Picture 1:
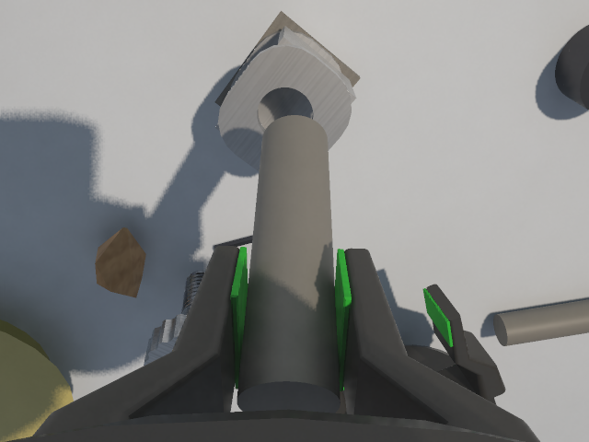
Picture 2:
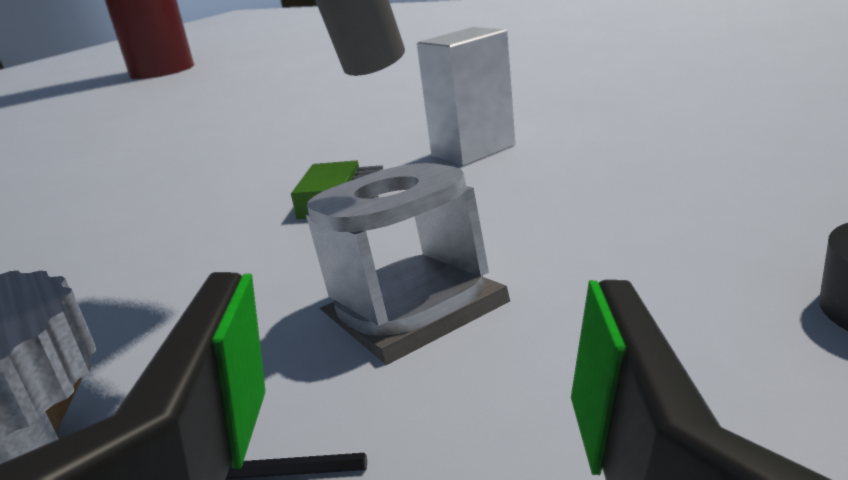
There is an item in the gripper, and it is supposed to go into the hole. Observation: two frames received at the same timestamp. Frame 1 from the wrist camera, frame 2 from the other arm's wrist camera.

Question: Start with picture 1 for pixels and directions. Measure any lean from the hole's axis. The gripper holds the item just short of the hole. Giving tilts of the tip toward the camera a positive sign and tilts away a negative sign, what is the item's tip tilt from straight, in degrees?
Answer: +18°
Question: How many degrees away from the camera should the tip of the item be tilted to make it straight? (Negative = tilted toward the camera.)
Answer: 18°
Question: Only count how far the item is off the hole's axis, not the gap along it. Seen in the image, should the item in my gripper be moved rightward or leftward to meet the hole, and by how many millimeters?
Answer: Leftward, 3 mm
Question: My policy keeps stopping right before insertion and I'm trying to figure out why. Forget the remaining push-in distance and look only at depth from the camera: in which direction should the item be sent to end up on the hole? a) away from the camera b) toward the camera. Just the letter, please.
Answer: a
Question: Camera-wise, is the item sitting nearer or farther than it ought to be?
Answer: nearer
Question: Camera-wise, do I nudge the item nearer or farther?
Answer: farther
